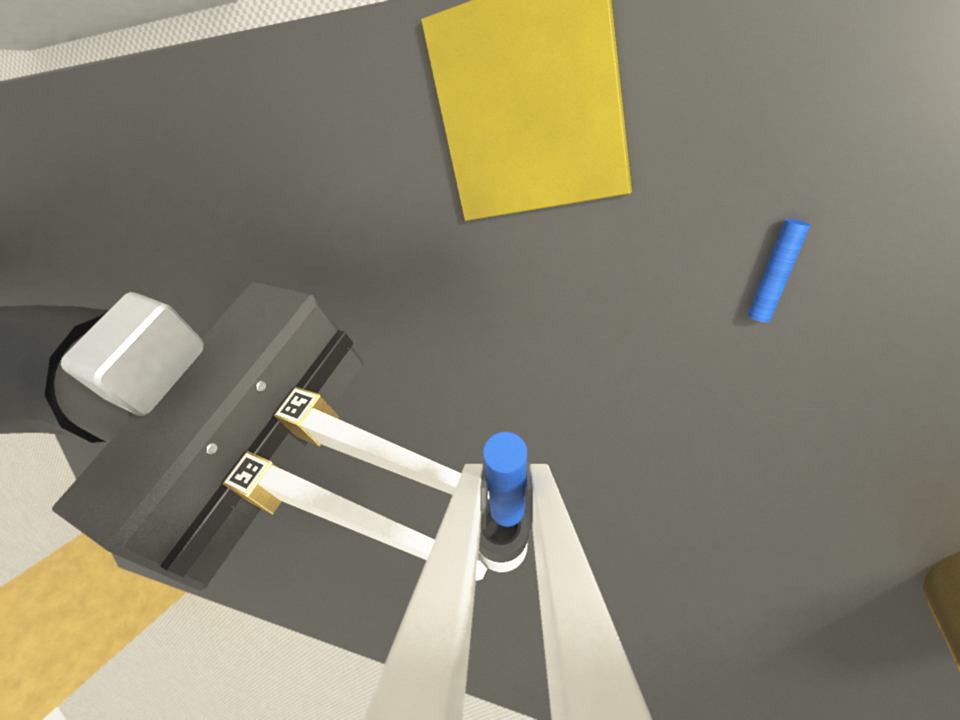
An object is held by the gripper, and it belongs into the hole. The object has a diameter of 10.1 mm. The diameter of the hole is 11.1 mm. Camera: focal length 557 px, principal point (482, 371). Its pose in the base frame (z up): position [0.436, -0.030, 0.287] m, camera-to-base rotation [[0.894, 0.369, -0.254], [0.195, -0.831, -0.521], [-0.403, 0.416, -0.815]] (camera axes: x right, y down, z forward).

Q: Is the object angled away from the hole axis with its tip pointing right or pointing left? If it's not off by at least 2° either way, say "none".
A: none
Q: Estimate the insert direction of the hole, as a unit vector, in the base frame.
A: [0.00, -0.86, -0.51]
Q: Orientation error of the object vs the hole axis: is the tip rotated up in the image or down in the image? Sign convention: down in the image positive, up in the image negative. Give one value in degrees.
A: 0
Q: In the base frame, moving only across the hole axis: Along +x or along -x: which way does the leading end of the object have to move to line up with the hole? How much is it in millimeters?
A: 1.6 mm -x
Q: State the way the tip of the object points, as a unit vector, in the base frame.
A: [0.01, -0.86, -0.51]
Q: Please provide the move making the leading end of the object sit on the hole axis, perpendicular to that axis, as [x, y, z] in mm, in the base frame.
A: [-1.6, -0.8, 1.3]
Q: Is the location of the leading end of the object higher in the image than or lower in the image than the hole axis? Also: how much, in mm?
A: 0.6 mm higher
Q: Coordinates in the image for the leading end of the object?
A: (507, 509)
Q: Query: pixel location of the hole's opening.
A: (500, 524)
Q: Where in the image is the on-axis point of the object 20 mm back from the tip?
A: (506, 488)
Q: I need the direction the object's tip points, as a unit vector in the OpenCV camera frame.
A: [0.05, 0.50, 0.86]
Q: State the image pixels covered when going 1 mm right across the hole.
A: 3.1
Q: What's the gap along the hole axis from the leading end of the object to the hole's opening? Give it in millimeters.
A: Can't tell exactly when looking along the axis: probably 4 to 24 mm. A look from the side would settle it.
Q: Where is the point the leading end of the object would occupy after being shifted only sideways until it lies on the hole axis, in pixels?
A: (500, 511)
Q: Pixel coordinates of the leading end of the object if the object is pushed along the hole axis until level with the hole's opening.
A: (507, 522)
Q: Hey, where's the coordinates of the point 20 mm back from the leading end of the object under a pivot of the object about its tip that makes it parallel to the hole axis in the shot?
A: (507, 488)
